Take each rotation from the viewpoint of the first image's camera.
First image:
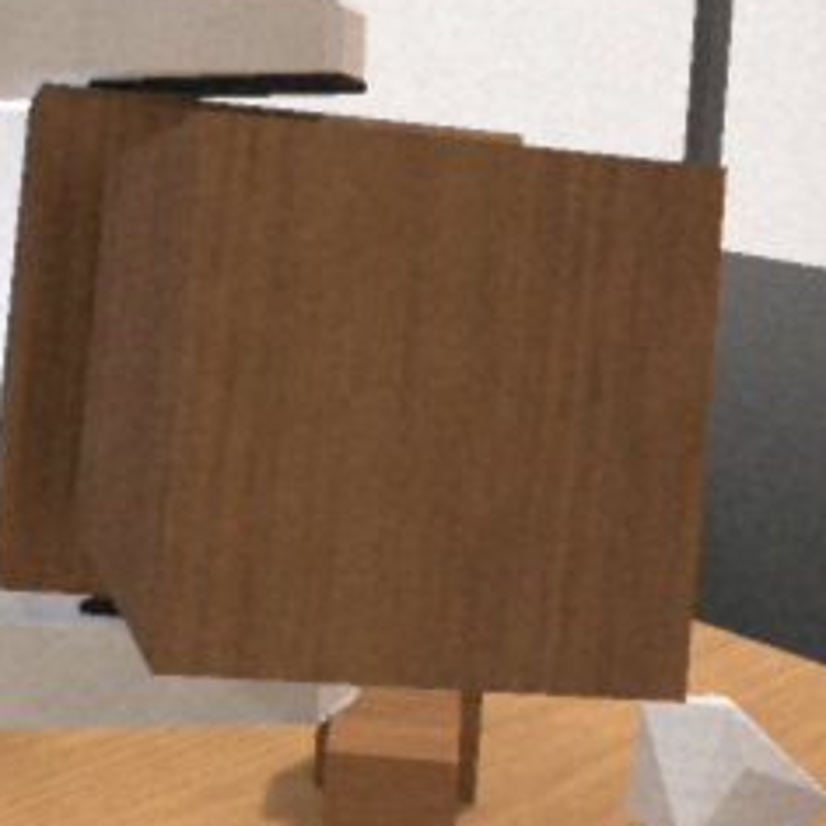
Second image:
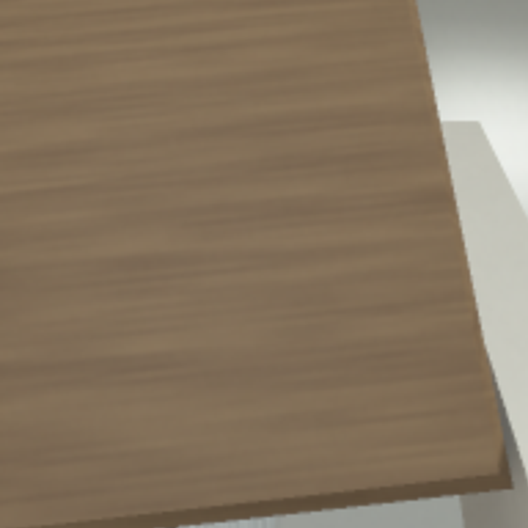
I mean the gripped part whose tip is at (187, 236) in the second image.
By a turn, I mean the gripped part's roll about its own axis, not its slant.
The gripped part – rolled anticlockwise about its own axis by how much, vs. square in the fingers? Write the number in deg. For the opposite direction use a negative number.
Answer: -4.5
